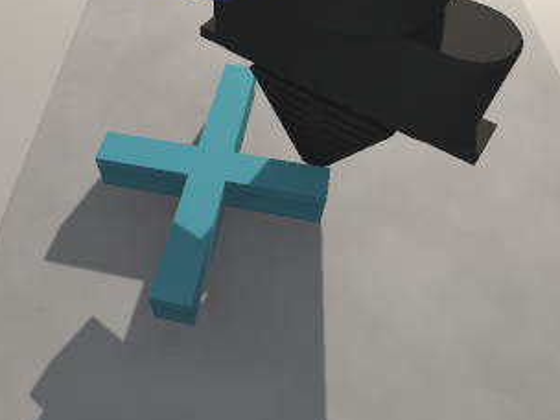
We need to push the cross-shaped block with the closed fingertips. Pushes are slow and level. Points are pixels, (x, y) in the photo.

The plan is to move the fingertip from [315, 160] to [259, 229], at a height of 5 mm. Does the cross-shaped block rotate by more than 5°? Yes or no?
Yes

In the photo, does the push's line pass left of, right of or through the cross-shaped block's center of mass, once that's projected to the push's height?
Right of it

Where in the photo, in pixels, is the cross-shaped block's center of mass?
[212, 176]

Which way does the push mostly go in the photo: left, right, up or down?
down
